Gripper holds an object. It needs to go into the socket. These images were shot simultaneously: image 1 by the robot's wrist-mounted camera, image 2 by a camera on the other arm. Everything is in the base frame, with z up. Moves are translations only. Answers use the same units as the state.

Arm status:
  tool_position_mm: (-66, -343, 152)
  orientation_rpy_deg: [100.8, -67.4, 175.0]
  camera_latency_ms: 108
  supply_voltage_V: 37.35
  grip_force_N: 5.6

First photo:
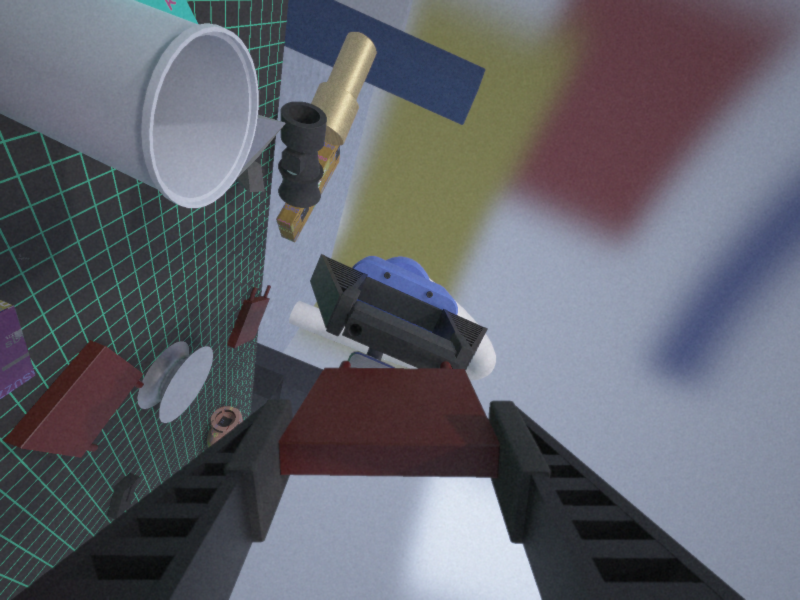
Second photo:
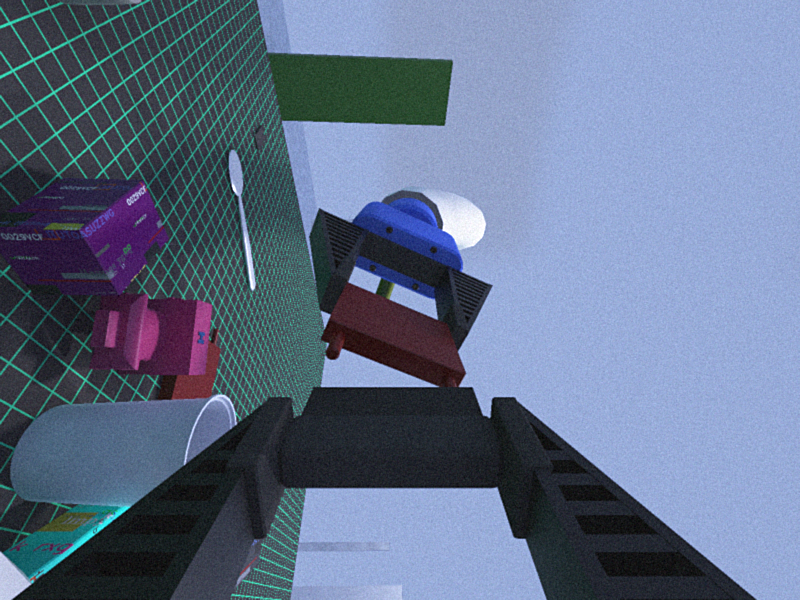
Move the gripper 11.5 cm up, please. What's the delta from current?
(0, 0, 115)

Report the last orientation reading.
[100.8, -67.4, 175.0]
